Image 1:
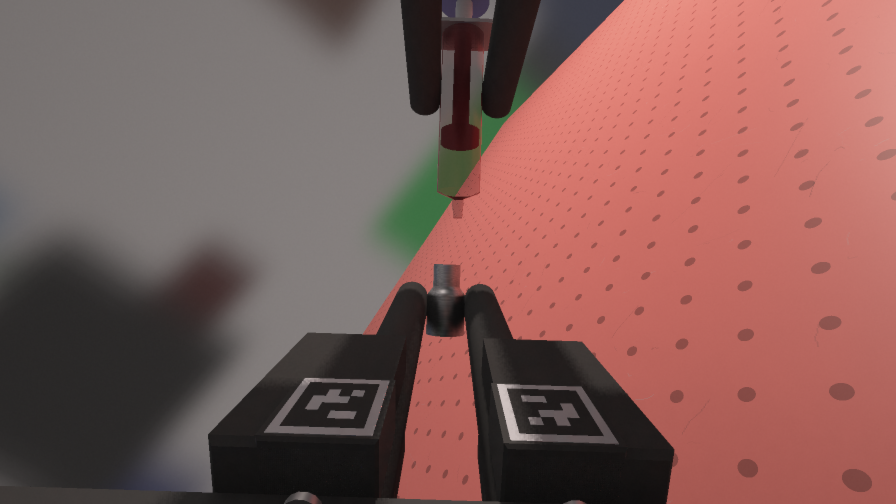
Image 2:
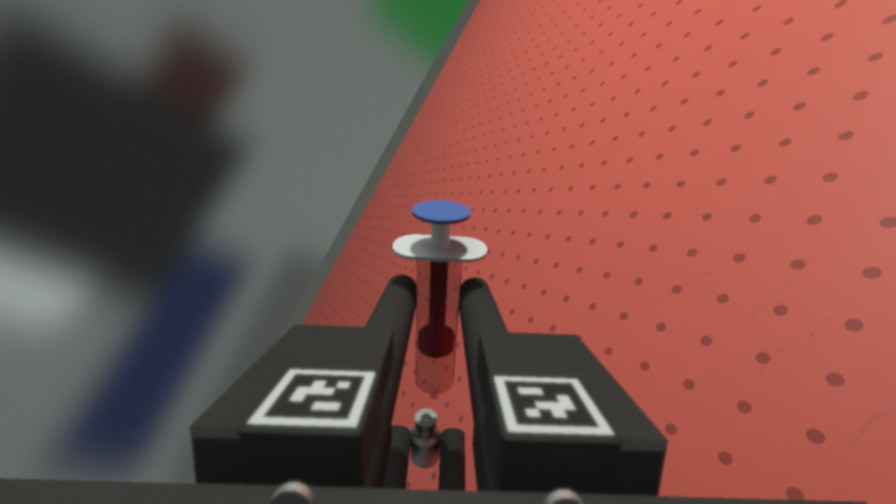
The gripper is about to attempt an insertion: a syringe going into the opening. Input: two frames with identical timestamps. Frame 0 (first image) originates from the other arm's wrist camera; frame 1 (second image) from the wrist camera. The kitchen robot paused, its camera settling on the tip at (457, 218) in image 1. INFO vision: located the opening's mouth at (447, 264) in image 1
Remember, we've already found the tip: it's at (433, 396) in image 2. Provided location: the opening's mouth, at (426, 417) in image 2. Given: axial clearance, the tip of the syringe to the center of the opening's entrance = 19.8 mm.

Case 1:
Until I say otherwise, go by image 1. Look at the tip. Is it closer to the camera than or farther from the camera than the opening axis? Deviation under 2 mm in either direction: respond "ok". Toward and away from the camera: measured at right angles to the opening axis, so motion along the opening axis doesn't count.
closer
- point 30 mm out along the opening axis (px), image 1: (449, 195)
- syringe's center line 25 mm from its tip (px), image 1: (459, 159)
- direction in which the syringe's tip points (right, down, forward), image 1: [-0.03, 1.00, -0.06]
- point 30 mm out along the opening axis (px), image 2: (427, 373)
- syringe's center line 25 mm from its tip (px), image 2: (435, 356)
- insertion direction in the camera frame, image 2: [-0.05, 0.90, 0.44]
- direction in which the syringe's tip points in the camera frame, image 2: [-0.05, 0.90, 0.44]
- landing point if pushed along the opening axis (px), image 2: (432, 424)
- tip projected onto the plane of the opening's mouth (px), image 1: (456, 264)

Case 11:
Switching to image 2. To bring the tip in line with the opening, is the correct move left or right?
left

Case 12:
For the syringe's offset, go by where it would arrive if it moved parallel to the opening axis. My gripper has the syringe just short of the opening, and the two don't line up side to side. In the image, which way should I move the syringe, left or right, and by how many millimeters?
Left, 3.6 mm
